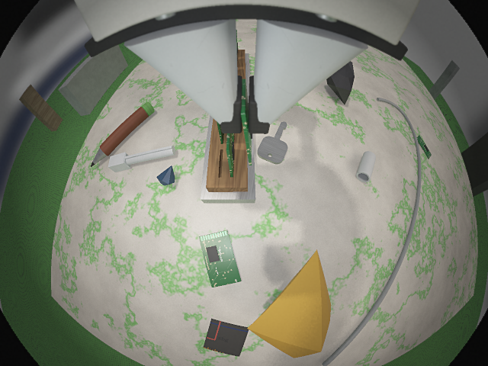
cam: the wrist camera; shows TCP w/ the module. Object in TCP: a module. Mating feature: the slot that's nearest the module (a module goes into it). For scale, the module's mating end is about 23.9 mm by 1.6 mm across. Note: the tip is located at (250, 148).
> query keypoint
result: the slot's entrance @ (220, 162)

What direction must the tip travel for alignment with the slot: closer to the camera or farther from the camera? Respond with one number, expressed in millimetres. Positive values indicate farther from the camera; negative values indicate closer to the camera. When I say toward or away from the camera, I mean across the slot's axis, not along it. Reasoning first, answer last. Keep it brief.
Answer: Tip at (250, 148), slot at (220, 162)
Gap along the axis ≈ 27.0 mm
Pushed straight in, it lands at (249, 167)
Its miss has a component of 7.8 px closer to the camera
Scale that way ≈ 1.16 px/mm
Offset = 7.8 / 1.16 = 6.7 mm
Answer: +6.7
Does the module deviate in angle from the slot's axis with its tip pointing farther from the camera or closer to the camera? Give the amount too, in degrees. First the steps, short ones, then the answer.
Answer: Tip at (250, 148)
30 mm back along its center line: (246, 114)
If it were straight, that would be at (252, 114)
The difference has a component of 0.7 px farther from the camera
At about 1.51 px/mm, that's 0.7 / 1.51 = 0.5 mm
Its upper end leans asin(0.5 / 30) = 1° that way, so its tip points closer to the camera
Answer: 1° closer
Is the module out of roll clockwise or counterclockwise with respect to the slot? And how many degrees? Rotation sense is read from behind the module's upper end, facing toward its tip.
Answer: 1° clockwise
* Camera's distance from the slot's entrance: 13.3 cm
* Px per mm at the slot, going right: 1.3
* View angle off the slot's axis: 29°
